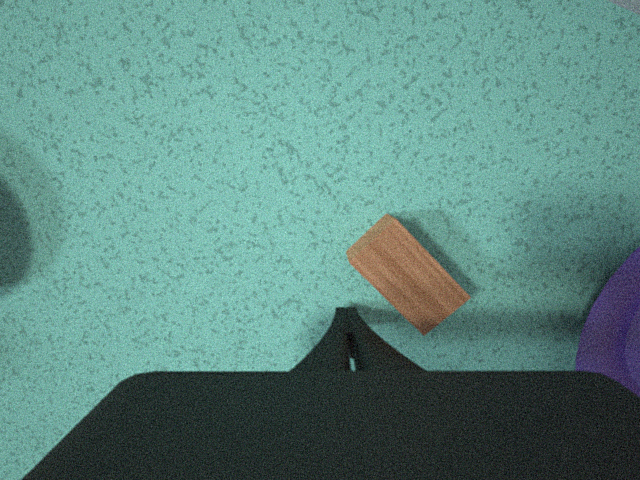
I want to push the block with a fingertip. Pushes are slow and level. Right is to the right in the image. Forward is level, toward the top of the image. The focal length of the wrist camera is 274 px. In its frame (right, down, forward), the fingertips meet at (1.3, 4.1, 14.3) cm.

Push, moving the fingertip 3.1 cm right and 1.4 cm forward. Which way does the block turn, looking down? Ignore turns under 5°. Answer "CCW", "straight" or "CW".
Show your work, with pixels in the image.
The push goes from (345, 318) to (408, 294).
In the image, it goes mostly right.
The center of mass is at (404, 273). Projected to the push's height, it's at (401, 269).
The push's line passes below the center of mass.
Pushing right, below the center of mass, turns it counterclockwise.
Answer: CCW
